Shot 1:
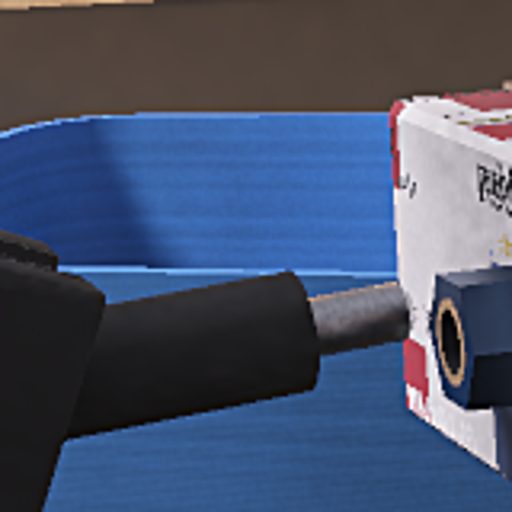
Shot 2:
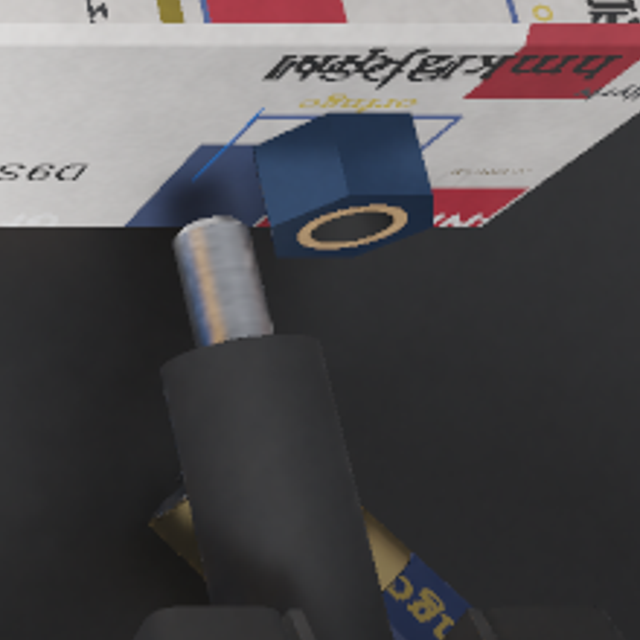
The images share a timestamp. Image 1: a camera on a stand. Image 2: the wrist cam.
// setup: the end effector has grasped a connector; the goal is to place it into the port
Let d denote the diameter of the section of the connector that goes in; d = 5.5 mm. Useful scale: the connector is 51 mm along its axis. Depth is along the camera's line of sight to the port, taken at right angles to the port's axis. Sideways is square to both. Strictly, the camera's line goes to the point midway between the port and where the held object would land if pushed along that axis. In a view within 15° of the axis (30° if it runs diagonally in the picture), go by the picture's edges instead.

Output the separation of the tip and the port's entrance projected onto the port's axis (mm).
0.3 mm
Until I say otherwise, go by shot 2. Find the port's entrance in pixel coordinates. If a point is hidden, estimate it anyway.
(351, 227)
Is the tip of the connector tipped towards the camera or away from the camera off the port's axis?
towards
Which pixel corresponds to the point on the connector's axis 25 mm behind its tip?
(280, 536)
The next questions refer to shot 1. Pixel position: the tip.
(407, 309)
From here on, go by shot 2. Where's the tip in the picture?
(208, 226)
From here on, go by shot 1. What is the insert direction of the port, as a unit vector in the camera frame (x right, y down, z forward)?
[0.96, -0.04, 0.26]
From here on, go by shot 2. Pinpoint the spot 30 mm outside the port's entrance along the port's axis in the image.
(440, 597)
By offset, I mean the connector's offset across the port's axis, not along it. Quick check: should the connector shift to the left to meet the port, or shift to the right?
It should shift to the right.
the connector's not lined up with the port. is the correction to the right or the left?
to the right
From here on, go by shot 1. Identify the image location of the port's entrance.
(451, 342)
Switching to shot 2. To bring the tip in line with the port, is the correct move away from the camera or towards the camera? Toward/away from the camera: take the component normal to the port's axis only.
away
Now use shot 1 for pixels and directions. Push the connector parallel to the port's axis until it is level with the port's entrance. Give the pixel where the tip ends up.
(410, 309)
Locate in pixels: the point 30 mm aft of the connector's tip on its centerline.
(104, 368)
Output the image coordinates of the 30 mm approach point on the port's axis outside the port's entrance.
(130, 381)
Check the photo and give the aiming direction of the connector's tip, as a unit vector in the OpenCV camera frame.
[0.94, -0.10, 0.32]
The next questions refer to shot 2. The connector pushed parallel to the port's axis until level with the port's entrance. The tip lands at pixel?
(207, 222)
